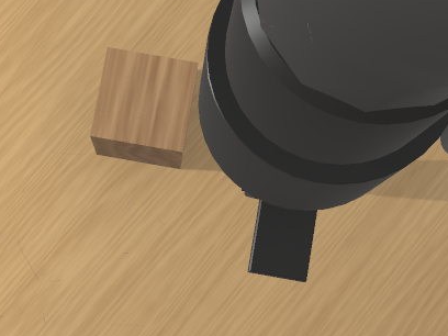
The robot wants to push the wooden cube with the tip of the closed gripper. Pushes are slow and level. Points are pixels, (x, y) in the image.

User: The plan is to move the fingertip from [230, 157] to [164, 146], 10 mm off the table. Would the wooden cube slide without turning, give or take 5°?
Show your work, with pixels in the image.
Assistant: In the image, it goes mostly left.
The center of mass is at [145, 110]. Projected to the push's height, it's at [145, 116].
The push's line passes below the center of mass.
Pushing left, below the center of mass, turns it clockwise.
Answer: No
